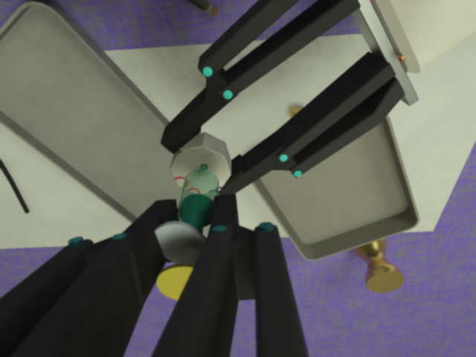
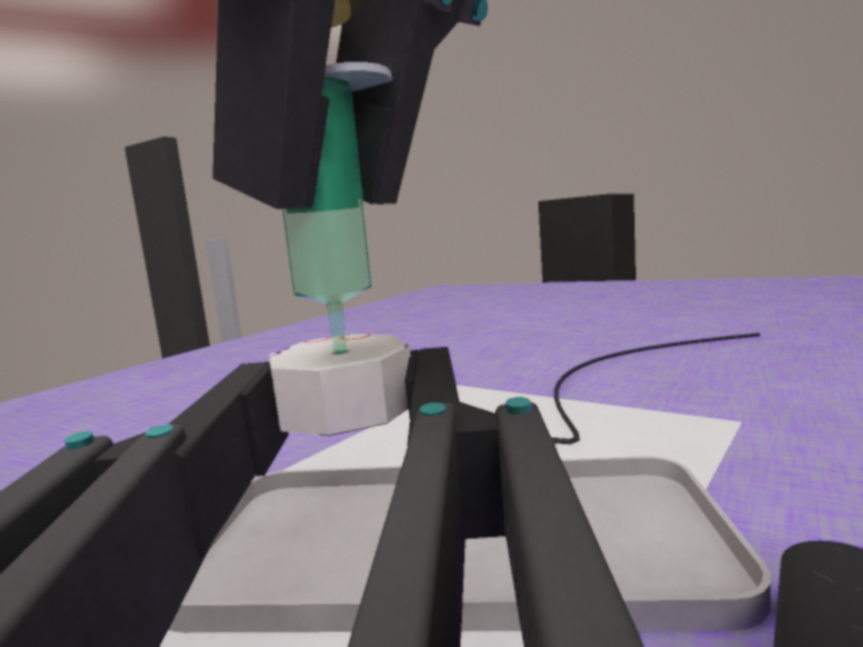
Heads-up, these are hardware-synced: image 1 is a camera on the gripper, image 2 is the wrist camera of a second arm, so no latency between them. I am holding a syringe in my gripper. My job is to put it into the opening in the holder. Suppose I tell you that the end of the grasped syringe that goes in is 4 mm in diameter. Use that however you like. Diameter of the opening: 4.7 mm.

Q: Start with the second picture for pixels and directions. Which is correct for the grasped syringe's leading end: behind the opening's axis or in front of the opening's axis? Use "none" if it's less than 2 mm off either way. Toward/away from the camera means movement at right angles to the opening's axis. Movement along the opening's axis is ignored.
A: none

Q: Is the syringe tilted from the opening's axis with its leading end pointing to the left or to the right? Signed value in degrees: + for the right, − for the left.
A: 0
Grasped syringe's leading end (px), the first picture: (204, 167)
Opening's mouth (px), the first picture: (203, 167)
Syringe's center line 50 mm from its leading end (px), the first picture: (194, 230)
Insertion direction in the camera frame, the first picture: [-0.01, -0.60, 0.80]
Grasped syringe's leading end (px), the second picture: (340, 351)
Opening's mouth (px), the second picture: (340, 352)
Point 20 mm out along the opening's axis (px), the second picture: (330, 271)
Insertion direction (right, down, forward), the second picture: [0.09, 0.98, 0.19]
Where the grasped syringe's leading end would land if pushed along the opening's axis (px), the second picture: (340, 352)
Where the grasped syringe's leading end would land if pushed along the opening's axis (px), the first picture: (204, 166)

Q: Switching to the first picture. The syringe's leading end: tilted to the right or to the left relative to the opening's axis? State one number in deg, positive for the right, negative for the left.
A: 0
